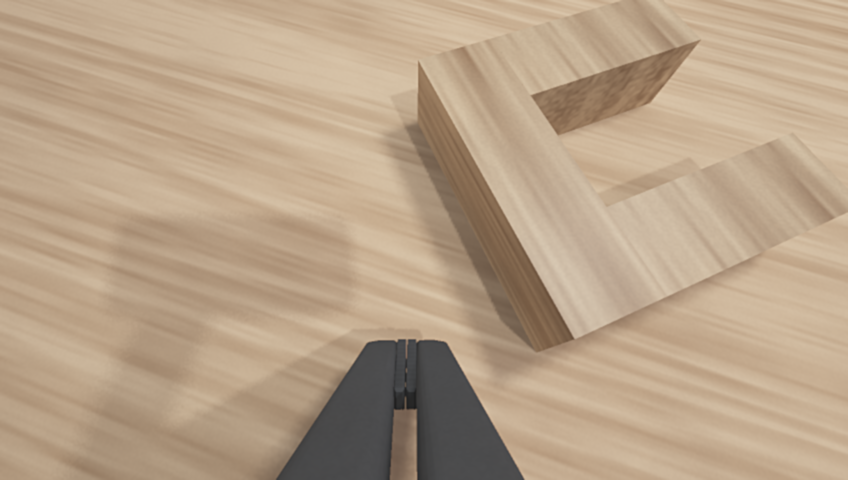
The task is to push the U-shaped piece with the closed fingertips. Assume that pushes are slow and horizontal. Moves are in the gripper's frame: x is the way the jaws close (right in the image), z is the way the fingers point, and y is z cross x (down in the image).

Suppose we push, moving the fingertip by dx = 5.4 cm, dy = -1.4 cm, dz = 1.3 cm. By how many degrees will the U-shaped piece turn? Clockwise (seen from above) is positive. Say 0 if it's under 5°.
-26
